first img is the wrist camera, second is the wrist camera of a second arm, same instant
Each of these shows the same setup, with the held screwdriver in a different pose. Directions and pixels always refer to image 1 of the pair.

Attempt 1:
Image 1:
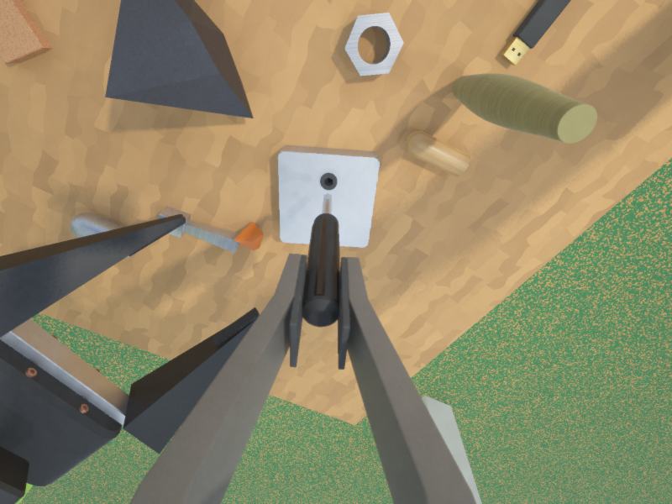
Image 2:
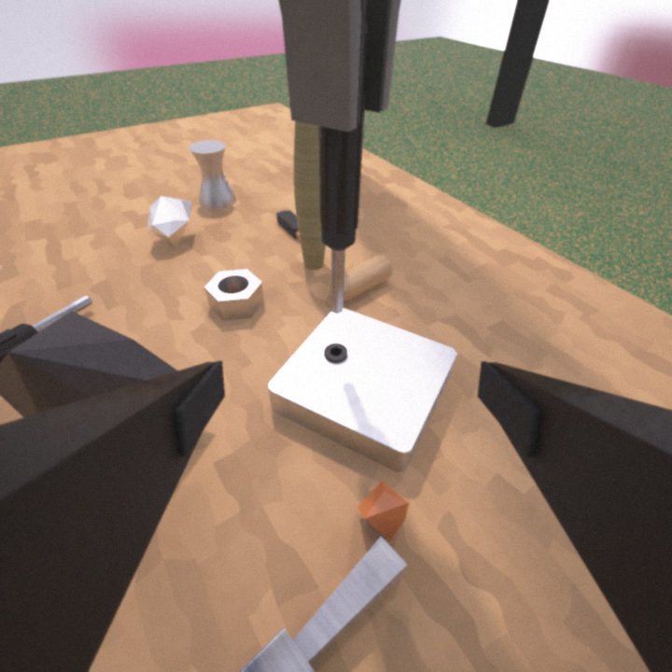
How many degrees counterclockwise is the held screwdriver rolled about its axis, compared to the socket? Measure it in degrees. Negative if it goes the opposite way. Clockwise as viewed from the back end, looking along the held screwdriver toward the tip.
0
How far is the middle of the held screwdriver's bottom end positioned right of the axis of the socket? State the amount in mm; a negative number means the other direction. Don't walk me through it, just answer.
0.0
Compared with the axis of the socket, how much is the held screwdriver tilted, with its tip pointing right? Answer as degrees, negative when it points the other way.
0
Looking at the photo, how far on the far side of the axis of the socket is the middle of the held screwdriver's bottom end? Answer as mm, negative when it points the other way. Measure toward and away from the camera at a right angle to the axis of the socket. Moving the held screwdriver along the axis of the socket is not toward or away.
0.0
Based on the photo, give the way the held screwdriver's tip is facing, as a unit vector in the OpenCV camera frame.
[0.00, -0.53, 0.85]

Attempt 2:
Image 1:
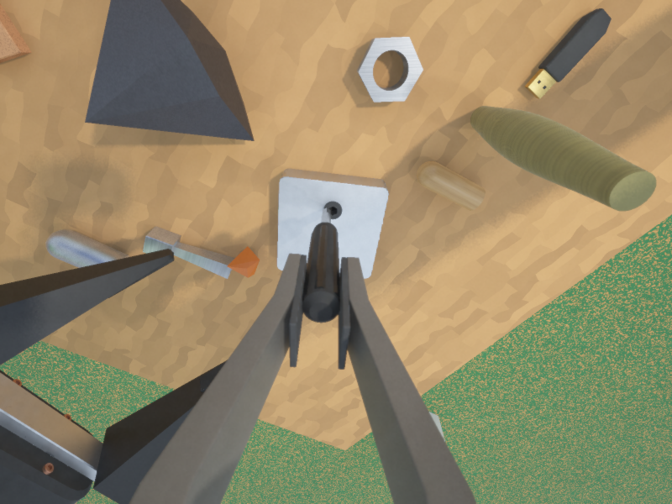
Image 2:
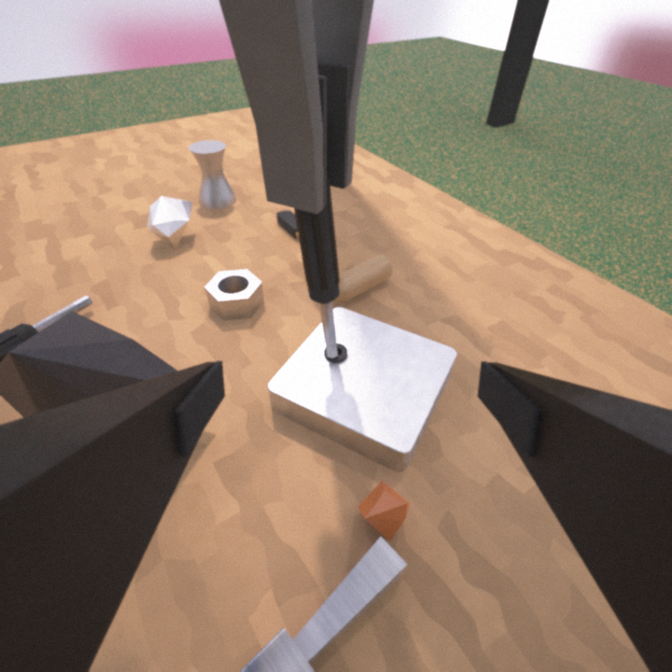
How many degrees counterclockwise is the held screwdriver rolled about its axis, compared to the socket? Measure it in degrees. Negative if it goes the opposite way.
3
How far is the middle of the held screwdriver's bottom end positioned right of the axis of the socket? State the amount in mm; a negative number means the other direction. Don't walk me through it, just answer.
-4.4
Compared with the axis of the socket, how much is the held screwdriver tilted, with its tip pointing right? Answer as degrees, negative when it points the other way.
0
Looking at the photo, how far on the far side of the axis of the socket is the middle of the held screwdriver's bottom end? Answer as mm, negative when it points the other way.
0.0
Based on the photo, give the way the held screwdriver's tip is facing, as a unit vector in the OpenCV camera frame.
[-0.01, -0.42, 0.91]

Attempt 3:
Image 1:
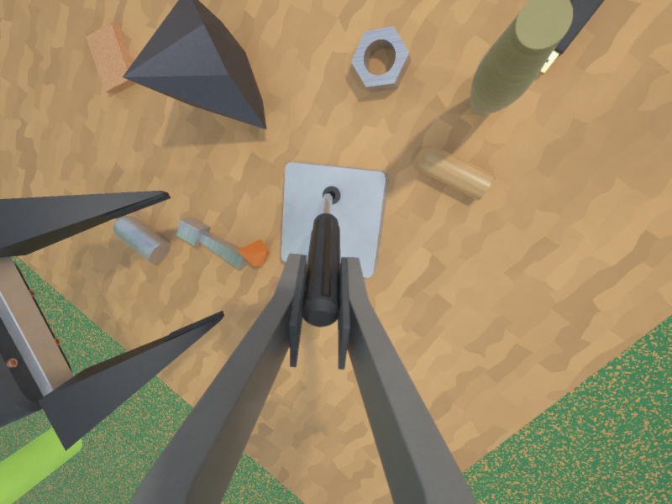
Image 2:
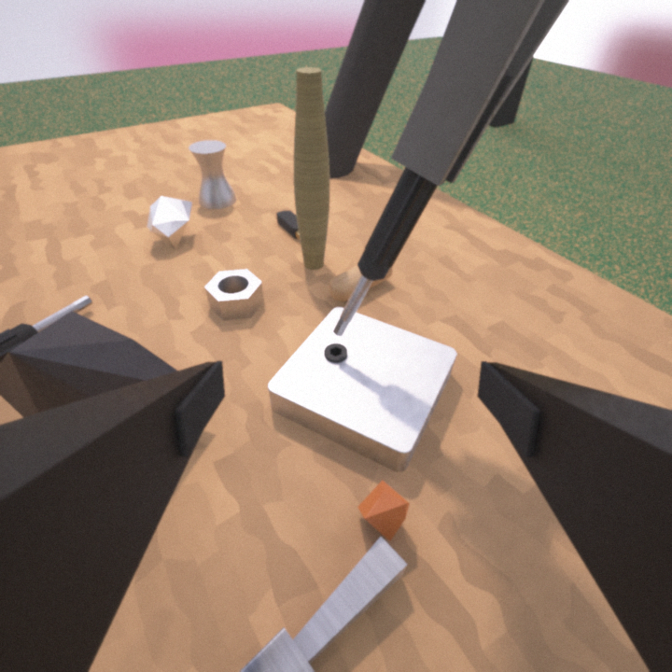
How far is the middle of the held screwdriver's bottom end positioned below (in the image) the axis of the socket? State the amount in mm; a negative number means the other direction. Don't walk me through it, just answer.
0.6
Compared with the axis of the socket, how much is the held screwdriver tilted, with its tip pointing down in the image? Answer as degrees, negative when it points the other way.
-22
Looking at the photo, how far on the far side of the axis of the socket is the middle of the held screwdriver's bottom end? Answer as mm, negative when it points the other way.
-1.5
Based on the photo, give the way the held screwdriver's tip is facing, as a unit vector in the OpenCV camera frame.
[0.00, -0.53, 0.85]

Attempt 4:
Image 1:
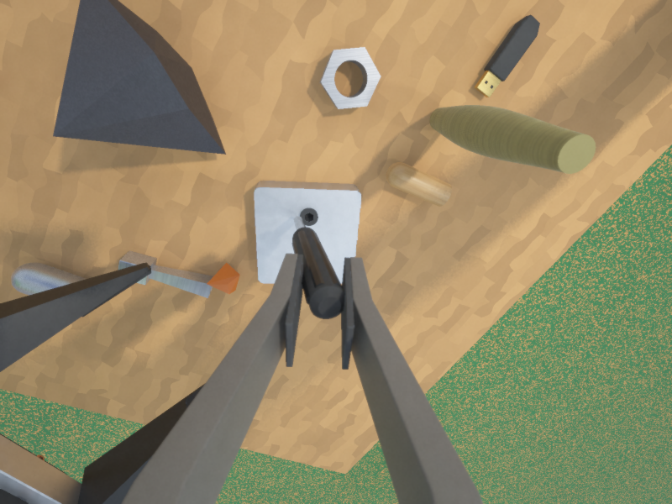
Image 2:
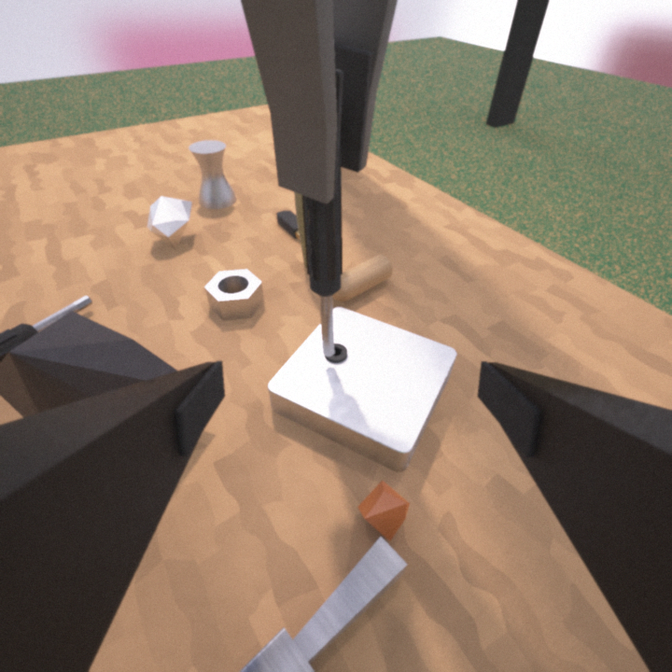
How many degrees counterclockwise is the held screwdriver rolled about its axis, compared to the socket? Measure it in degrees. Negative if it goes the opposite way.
19
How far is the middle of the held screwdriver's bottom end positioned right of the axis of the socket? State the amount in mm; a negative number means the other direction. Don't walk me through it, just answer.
-8.0
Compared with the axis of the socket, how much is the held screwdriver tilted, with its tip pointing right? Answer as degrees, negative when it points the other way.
-6
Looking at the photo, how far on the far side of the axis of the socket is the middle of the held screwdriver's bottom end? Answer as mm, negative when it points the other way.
-0.5
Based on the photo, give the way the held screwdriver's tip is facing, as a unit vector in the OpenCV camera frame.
[-0.22, -0.36, 0.91]

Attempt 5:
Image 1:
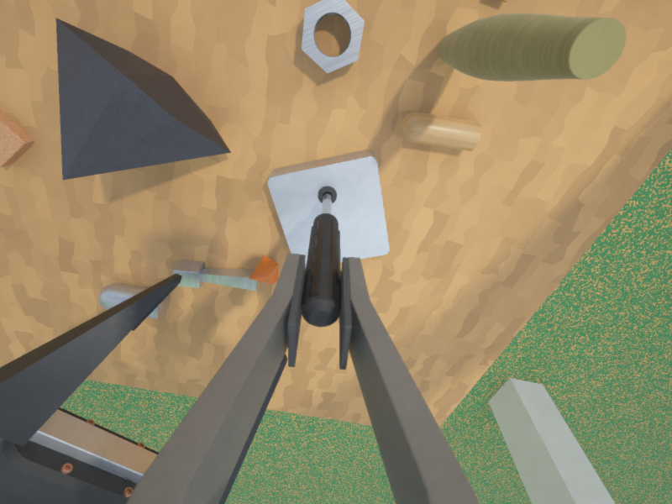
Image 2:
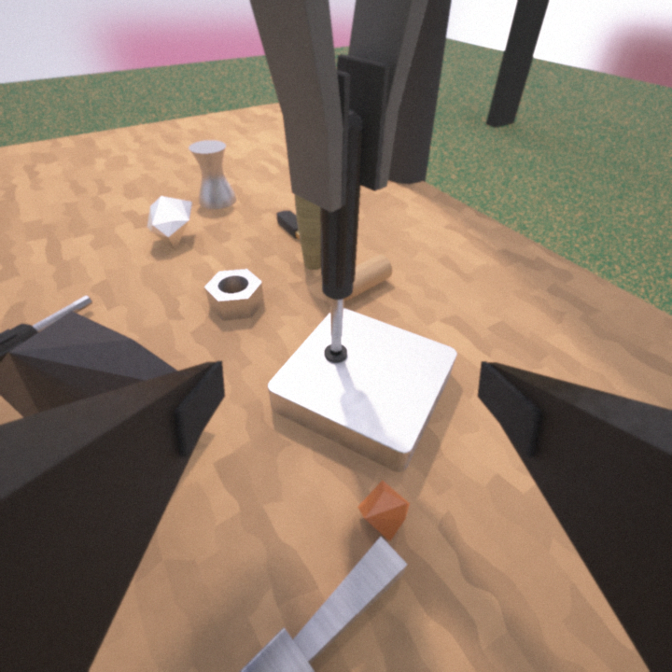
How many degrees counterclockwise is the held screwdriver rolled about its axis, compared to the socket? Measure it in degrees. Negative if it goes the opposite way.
0
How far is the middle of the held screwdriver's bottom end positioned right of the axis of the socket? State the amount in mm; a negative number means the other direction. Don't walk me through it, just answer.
0.2
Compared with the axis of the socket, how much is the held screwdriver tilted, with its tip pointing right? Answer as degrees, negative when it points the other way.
0
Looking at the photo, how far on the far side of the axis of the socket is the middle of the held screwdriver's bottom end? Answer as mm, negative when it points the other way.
-0.1
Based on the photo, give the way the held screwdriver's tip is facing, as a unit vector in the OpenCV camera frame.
[0.00, -0.53, 0.85]
